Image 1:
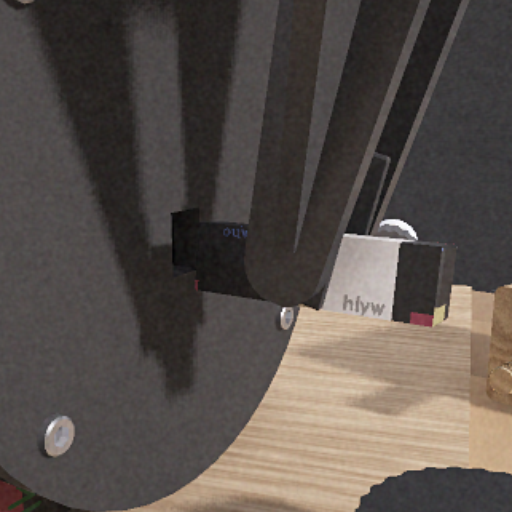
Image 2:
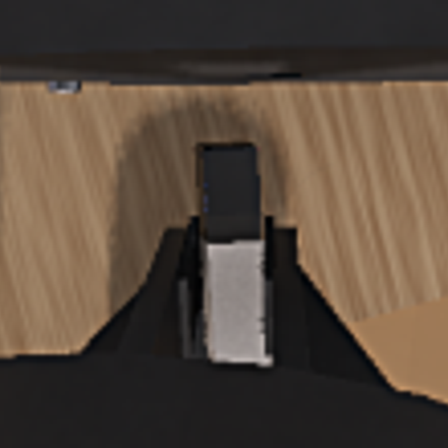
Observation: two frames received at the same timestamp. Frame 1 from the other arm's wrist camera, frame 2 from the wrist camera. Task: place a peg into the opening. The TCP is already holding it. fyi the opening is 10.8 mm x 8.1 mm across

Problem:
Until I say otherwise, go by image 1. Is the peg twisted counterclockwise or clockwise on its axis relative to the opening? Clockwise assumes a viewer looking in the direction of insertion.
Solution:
clockwise
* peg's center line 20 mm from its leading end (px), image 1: [330, 270]
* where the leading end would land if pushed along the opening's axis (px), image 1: [160, 249]
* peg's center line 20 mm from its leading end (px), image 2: [233, 286]
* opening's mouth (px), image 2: [275, 75]
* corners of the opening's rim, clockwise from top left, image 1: [170, 212], [199, 207], [200, 268], [173, 277]
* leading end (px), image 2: [224, 143]
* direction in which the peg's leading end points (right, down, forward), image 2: [-0.05, -1.00, 0.02]
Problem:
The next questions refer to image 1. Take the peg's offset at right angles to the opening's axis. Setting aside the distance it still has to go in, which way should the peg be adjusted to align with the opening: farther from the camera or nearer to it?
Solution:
Farther
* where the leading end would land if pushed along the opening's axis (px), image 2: [224, 76]
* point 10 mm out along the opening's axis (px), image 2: [276, 148]
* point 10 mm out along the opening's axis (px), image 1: [236, 247]
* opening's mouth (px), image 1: [186, 241]
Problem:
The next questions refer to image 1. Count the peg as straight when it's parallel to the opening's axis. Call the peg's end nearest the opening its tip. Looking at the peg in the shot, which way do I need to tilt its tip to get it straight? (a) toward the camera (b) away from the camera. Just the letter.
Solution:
b
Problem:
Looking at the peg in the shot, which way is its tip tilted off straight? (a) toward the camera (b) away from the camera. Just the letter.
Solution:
a
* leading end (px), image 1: [208, 254]
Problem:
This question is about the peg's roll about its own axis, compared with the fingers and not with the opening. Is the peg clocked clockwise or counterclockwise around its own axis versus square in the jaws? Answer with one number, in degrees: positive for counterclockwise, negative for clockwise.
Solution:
-11
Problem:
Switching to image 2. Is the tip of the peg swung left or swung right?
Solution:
It's swung left.
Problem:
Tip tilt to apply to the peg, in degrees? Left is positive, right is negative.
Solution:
-2°
